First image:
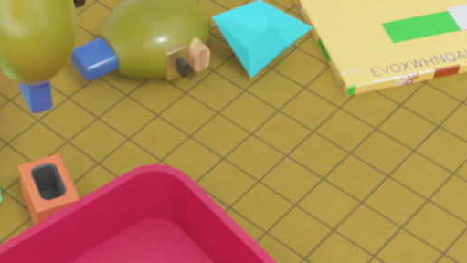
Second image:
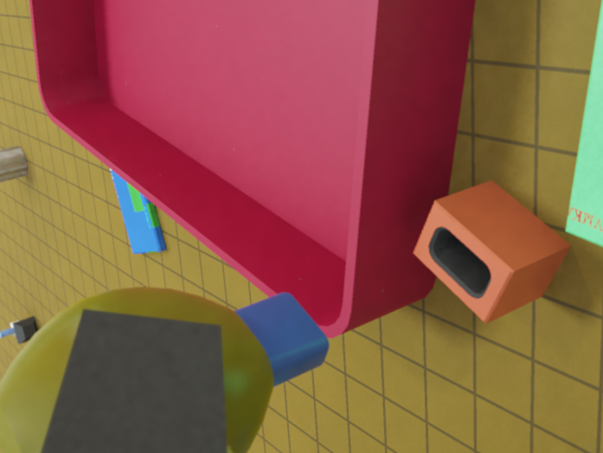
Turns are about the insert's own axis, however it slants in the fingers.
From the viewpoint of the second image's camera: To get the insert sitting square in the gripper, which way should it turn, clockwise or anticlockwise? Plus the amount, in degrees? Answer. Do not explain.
0°
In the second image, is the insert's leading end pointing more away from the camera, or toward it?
away
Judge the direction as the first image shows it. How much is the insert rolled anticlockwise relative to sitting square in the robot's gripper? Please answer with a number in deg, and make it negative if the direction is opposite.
0
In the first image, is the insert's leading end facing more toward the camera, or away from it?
away
